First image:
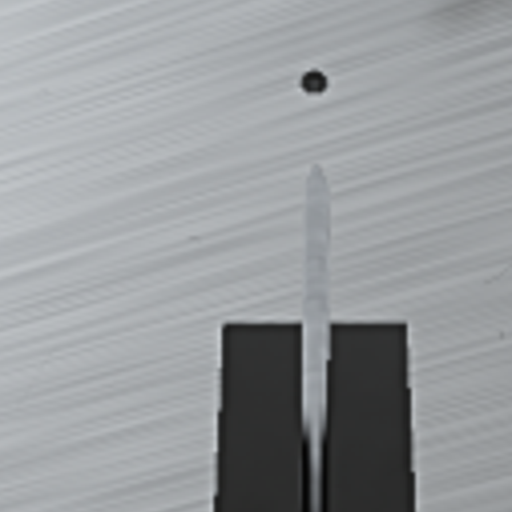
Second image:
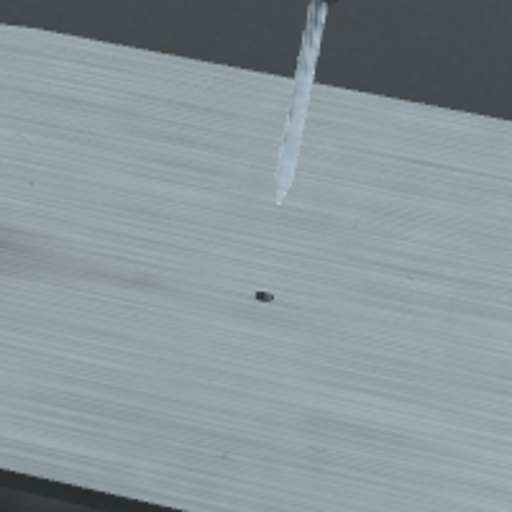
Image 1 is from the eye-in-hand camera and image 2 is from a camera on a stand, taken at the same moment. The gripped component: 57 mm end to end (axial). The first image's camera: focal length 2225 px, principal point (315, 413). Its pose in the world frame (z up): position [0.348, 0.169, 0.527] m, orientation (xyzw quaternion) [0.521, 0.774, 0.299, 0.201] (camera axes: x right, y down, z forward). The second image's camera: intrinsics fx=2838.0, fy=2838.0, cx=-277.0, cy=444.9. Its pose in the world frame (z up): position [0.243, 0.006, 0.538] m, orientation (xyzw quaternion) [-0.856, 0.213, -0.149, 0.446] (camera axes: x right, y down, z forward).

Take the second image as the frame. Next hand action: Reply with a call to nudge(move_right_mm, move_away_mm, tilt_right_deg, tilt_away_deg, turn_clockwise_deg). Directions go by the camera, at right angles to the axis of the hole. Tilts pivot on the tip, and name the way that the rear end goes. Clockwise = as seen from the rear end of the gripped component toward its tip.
nudge(0.4, 0.5, 0, 0, 0)
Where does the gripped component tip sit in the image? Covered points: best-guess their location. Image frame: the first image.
(316, 164)
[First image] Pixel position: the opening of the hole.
(314, 82)
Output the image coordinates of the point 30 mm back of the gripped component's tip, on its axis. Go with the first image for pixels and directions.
(315, 434)
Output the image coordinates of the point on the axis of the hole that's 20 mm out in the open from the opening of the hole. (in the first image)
(314, 237)
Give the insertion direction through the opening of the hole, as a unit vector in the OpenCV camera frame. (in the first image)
[0.00, -0.67, 0.74]
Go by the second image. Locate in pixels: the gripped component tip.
(278, 204)
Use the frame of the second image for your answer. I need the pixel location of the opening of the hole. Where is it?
(264, 296)
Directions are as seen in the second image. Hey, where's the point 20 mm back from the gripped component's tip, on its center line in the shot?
(311, 38)
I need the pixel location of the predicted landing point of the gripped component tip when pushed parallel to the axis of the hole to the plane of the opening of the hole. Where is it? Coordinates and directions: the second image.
(260, 298)
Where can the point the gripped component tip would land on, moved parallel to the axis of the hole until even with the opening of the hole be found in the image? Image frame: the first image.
(316, 76)
